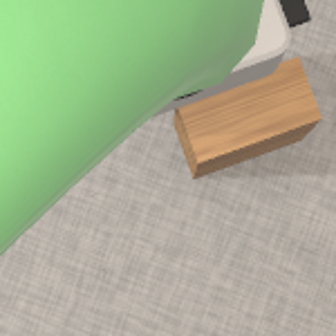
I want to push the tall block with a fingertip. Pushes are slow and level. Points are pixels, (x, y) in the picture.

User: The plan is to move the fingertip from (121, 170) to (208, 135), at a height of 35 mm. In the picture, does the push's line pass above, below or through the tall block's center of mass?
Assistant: Through it

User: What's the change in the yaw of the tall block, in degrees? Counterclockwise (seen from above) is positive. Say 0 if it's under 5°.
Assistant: 0
